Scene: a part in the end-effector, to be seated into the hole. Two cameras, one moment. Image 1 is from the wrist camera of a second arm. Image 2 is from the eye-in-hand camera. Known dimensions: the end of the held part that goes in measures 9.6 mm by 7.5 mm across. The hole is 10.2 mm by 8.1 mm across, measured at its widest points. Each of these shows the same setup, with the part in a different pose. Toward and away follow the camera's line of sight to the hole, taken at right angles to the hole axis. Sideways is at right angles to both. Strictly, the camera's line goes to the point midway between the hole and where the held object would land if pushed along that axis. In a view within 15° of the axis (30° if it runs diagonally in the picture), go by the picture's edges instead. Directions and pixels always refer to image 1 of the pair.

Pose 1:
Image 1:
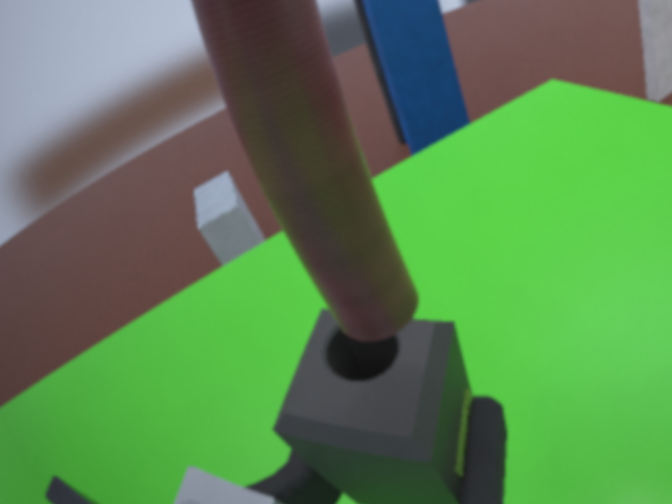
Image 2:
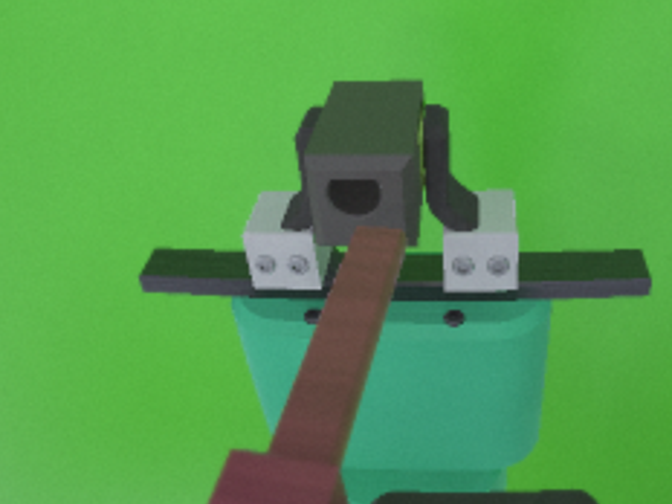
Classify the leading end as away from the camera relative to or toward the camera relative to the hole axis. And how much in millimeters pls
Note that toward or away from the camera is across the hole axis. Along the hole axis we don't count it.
Toward, 5.0 mm

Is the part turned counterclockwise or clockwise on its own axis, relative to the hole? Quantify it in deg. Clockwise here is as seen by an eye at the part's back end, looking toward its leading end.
0.0°
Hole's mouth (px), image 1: [360, 347]
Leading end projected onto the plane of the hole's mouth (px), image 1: [401, 364]

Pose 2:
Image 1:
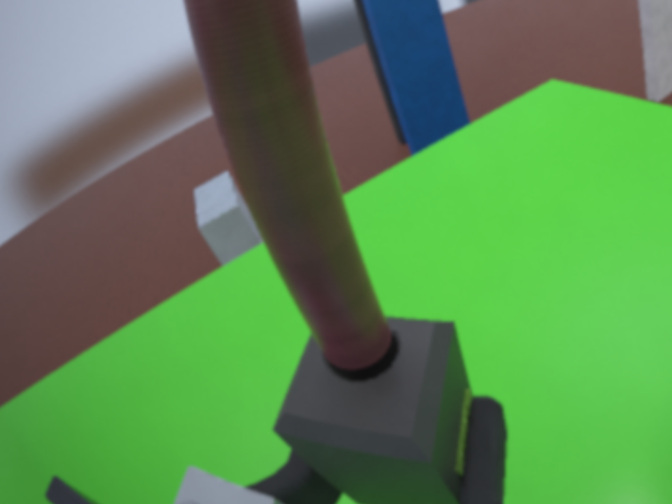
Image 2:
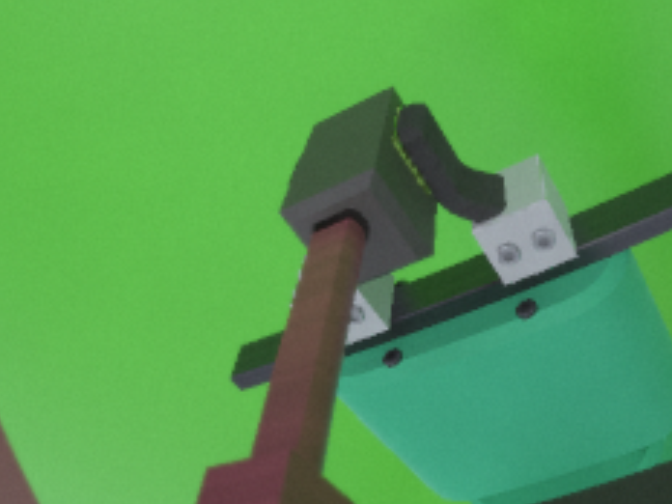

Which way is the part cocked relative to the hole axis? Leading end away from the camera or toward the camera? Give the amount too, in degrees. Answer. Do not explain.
Away, 0.2°

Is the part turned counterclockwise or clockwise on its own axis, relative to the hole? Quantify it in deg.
0.0°
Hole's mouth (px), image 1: [360, 347]
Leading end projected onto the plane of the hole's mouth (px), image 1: [360, 347]

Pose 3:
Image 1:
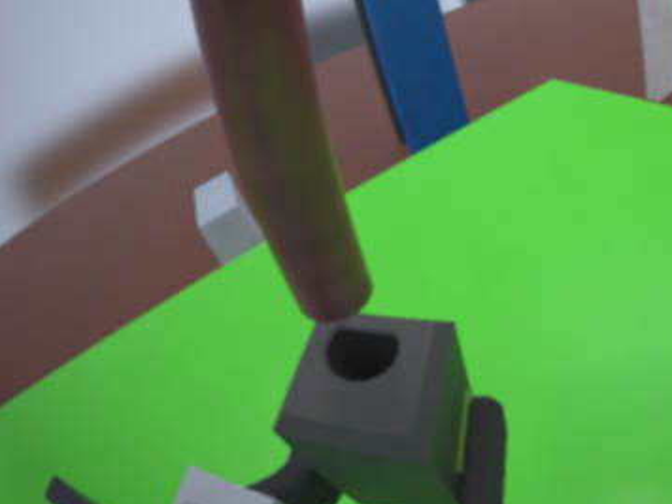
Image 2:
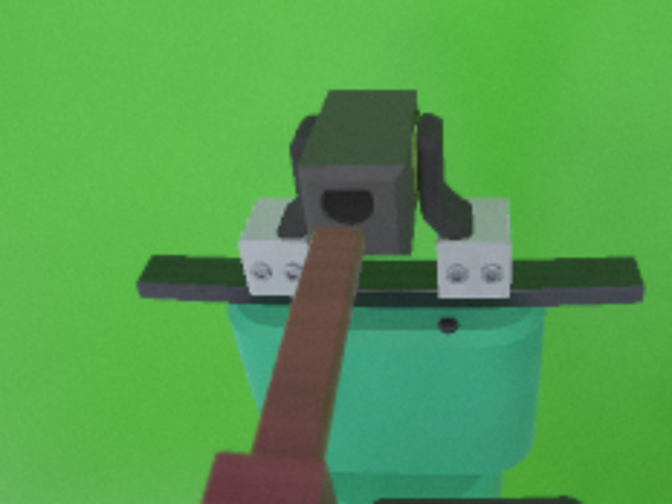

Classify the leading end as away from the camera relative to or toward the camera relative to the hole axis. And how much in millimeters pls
0.0 mm

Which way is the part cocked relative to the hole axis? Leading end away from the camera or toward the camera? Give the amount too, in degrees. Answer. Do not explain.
0.0°

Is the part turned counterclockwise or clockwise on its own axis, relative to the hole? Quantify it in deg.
0.0°
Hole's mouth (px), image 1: [360, 347]
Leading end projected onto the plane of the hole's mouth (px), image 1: [360, 347]

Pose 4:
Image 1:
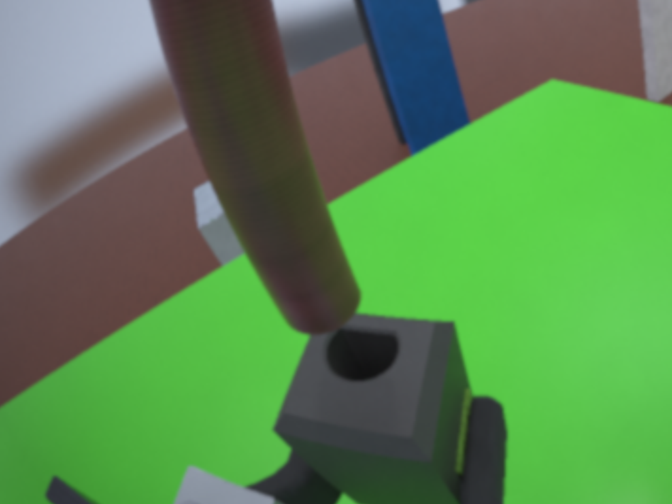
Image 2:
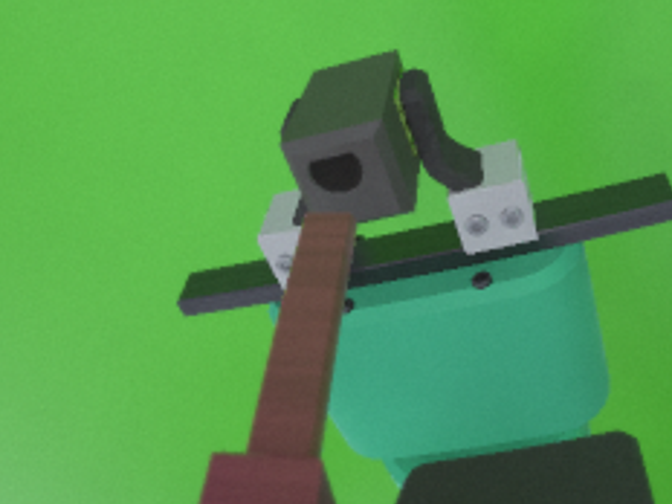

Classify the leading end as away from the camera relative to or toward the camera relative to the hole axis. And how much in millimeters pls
Toward, 2.2 mm

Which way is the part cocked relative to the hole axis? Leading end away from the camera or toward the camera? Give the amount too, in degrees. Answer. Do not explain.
Away, 2.0°

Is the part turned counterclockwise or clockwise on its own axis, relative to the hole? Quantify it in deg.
Clockwise, 14.1°
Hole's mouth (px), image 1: [360, 347]
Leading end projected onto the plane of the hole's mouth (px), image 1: [354, 365]
